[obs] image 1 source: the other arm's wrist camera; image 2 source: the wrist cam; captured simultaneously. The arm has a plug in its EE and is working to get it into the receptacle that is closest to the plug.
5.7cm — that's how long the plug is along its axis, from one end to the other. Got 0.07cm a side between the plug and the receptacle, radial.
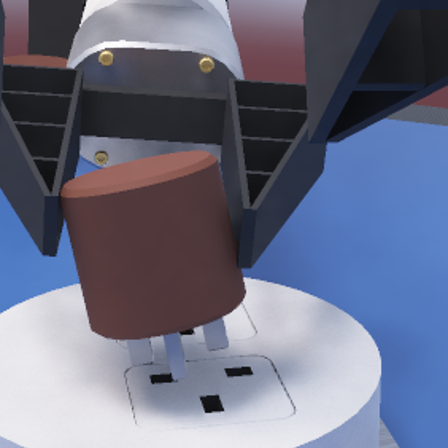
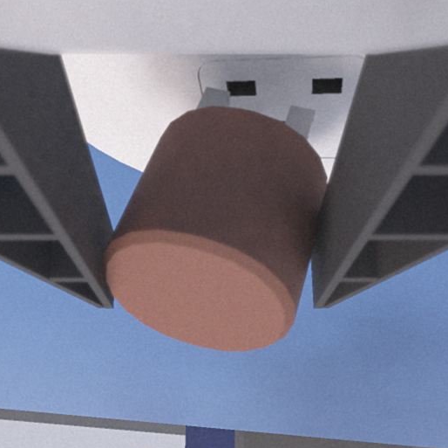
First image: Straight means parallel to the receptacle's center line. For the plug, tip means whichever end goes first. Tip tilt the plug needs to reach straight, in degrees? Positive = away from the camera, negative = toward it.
+8.6°
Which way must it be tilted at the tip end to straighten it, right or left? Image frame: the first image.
left
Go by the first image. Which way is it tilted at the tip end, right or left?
right
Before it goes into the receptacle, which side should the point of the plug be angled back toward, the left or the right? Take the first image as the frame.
It should be angled back toward the left.
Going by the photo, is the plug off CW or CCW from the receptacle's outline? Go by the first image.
It's off 8.0° CW.
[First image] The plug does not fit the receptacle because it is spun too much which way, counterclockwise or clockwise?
clockwise
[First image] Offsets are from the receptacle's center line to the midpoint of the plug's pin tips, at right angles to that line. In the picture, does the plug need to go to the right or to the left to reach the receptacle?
It needs to go to the right.
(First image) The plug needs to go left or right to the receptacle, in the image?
Right
